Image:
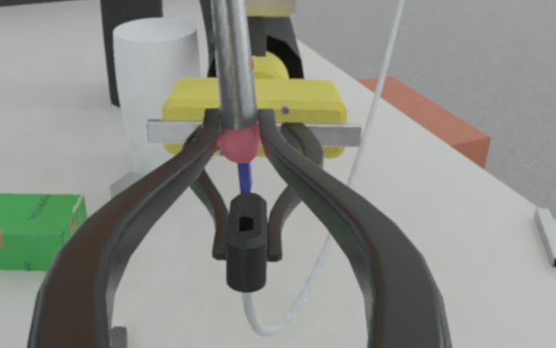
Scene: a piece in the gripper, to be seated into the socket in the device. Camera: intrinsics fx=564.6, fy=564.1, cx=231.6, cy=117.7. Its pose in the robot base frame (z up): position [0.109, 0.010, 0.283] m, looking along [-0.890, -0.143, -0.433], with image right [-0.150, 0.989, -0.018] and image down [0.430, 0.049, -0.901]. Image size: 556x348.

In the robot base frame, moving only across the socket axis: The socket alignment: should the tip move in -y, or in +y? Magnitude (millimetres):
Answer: +y, 0.7 mm
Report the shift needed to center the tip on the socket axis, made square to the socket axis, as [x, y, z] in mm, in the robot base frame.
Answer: [5.9, 0.7, 0.7]
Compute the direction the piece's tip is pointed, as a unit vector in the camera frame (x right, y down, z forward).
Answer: [0.10, 0.94, 0.32]
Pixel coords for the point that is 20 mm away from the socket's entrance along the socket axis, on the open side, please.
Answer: (246, 167)
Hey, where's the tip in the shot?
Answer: (246, 187)
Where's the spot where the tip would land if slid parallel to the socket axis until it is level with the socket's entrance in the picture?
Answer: (246, 214)
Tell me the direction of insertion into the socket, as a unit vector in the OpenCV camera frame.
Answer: [0.00, 0.95, 0.32]
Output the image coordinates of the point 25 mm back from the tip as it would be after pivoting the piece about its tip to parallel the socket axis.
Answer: (247, 116)
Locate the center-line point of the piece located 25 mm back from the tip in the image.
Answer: (239, 117)
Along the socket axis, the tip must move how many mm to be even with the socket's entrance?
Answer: 10.0 mm
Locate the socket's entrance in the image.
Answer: (246, 223)
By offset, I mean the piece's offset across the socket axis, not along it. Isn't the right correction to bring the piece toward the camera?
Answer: Yes
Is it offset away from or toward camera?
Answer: Away
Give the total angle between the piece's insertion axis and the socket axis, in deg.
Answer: 6 degrees
